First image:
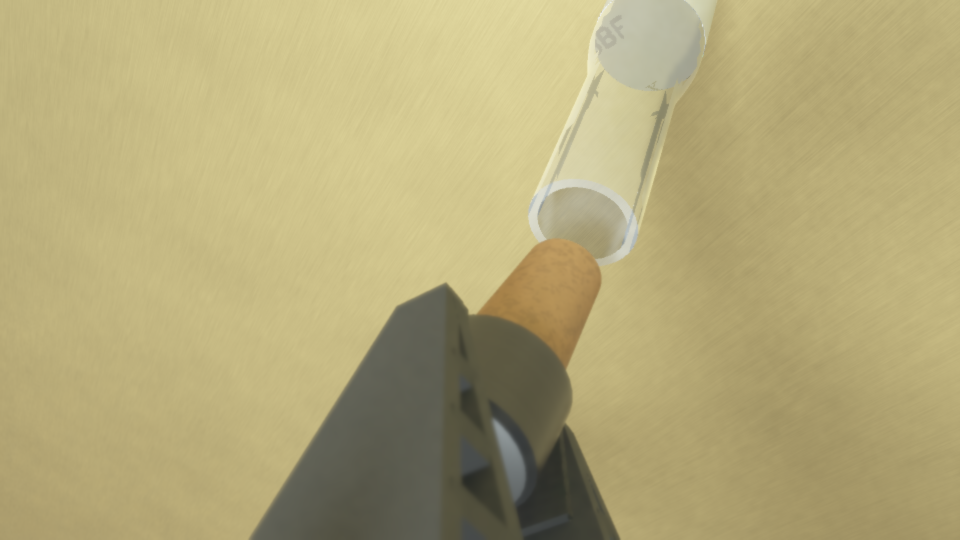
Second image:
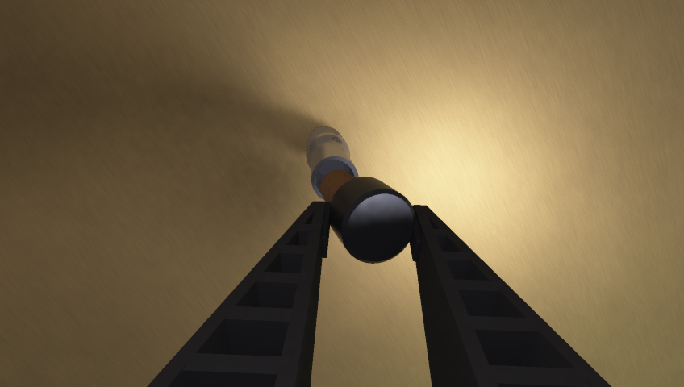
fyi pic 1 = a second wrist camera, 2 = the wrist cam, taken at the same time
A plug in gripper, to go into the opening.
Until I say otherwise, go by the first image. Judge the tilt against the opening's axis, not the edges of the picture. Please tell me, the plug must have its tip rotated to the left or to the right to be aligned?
To the left.
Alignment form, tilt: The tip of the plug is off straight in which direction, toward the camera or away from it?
The tip is off straight by 9° away from the camera.
